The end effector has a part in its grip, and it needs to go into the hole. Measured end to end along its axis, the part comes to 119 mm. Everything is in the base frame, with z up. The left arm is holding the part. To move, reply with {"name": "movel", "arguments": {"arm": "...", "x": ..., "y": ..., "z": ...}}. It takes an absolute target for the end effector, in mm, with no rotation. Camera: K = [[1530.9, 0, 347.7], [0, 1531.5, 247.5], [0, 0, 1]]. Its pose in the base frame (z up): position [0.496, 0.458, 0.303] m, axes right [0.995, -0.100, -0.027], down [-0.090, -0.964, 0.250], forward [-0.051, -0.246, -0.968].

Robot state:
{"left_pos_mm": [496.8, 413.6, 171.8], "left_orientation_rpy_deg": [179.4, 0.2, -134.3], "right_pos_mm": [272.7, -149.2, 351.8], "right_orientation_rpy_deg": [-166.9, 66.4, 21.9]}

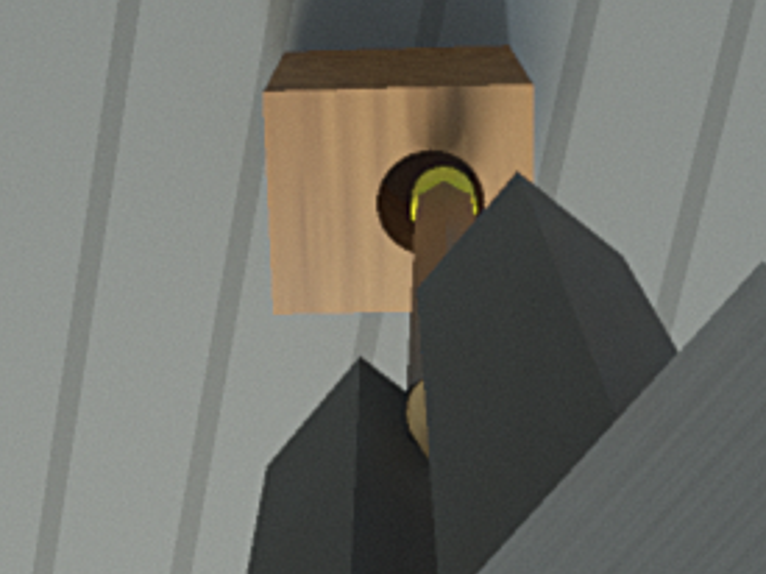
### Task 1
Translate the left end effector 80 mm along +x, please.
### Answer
{"name": "movel", "arguments": {"arm": "left", "x": 576.8, "y": 413.6, "z": 171.8}}
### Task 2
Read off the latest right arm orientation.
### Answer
[-166.9, 66.4, 21.9]
